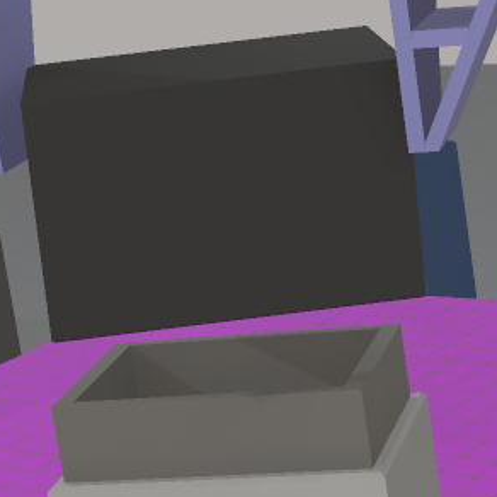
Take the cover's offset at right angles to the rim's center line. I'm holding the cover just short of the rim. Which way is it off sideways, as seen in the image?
Right.
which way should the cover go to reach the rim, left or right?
left
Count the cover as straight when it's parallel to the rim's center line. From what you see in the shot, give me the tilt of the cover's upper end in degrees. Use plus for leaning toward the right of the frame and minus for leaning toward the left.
2°
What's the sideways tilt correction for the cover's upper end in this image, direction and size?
Left, 2°
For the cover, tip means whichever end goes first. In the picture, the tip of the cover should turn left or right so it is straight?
right
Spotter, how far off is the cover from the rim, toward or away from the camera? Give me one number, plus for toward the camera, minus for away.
+9.6 mm
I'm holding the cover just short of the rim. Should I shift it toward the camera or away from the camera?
I should shift it away from the camera.
